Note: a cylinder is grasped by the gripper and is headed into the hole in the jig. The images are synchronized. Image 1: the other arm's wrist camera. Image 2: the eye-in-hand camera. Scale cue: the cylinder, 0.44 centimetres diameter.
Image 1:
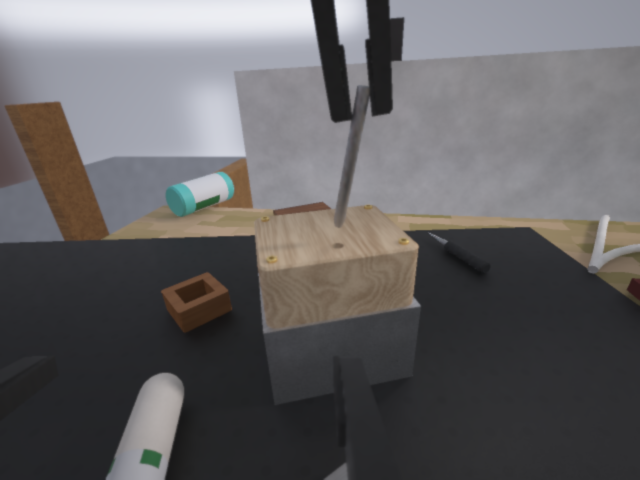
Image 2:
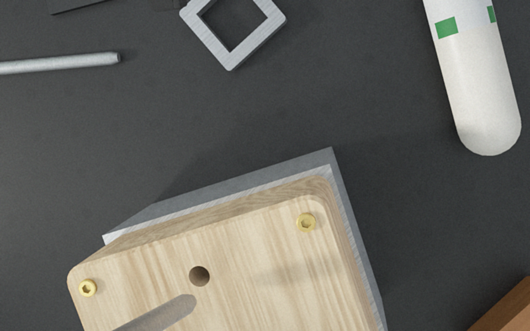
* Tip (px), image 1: (338, 225)
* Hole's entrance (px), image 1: (337, 245)
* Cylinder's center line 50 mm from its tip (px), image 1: (363, 89)
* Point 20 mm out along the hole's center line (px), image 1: (336, 198)
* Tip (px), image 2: (190, 301)
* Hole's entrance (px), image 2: (199, 276)
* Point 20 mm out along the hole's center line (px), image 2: (173, 312)
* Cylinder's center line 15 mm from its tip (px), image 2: (155, 321)
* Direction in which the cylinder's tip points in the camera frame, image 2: [0.31, -0.02, 0.95]
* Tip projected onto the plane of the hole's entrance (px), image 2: (199, 288)
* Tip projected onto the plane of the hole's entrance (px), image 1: (338, 242)
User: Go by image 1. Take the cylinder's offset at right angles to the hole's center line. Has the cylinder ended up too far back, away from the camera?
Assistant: Yes
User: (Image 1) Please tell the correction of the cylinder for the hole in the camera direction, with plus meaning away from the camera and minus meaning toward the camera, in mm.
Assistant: -3 mm
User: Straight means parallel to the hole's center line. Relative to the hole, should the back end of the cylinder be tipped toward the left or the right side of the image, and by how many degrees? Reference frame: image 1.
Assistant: Toward the left side, 10 degrees
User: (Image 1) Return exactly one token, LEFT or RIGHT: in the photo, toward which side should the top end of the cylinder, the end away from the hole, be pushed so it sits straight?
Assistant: LEFT
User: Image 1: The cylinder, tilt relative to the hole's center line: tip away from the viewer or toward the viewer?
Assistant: Away
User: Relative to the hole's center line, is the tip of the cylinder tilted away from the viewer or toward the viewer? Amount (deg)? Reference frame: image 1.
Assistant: Away, 8 degrees
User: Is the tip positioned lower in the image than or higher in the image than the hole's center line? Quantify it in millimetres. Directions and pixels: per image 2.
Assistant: Lower, 3 mm
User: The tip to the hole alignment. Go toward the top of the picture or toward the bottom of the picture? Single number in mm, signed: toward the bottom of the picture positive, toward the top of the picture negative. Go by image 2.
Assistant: -3
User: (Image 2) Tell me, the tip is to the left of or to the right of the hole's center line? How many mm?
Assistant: 0 mm
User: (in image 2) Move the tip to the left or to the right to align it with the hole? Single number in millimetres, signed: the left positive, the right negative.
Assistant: 0
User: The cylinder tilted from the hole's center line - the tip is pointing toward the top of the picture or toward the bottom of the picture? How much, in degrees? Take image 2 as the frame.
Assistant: Down, 7 degrees
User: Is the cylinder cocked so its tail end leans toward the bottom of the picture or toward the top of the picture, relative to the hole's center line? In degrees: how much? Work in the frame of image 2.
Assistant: Up, 7 degrees
